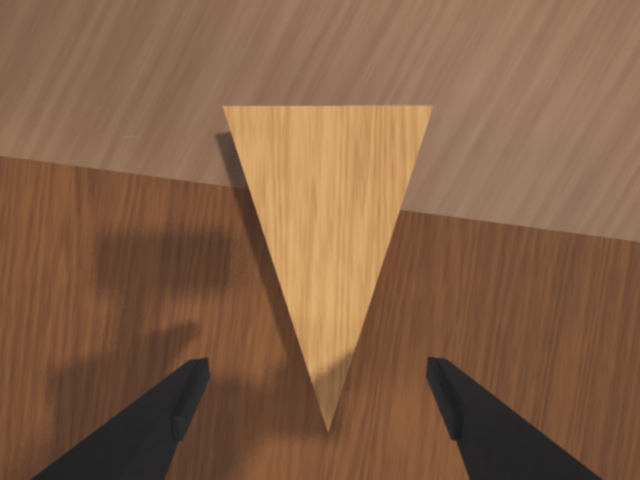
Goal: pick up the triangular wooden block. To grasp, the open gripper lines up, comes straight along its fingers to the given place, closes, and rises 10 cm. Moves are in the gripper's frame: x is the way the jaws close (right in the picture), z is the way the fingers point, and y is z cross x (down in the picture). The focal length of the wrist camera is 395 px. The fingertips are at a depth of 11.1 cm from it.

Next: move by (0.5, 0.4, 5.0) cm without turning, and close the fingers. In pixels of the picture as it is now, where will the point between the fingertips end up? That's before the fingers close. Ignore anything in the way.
(332, 300)

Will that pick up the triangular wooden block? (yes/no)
yes

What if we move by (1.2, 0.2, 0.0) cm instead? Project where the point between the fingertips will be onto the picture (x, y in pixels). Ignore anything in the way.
(361, 372)

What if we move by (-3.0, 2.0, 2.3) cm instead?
(232, 375)

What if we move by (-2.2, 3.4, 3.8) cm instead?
(265, 382)

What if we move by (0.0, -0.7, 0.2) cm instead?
(317, 340)

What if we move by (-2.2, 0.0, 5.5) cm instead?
(265, 287)

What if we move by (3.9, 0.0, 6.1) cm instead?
(411, 281)

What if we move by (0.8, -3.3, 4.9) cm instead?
(339, 214)

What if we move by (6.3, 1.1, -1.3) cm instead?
(563, 432)
